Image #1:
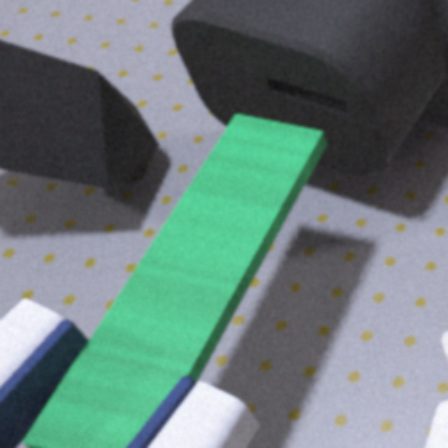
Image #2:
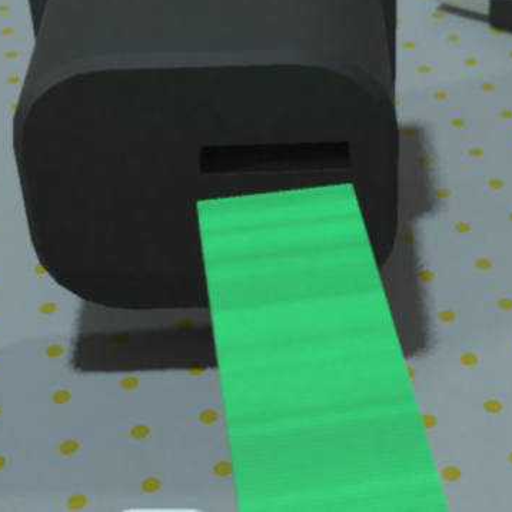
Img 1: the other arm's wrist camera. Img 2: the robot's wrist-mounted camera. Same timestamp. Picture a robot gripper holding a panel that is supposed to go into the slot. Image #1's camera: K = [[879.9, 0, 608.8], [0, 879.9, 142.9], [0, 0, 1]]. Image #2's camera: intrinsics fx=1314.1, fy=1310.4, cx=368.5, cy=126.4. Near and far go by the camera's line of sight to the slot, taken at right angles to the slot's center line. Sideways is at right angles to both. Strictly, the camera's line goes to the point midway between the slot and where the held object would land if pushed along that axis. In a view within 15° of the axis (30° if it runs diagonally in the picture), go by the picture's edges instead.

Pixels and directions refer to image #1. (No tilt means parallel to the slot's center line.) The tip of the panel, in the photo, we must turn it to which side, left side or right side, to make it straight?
right

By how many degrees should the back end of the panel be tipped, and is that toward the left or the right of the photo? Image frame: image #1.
6°, toward the left.

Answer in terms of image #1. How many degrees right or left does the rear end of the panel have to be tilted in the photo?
6° left.
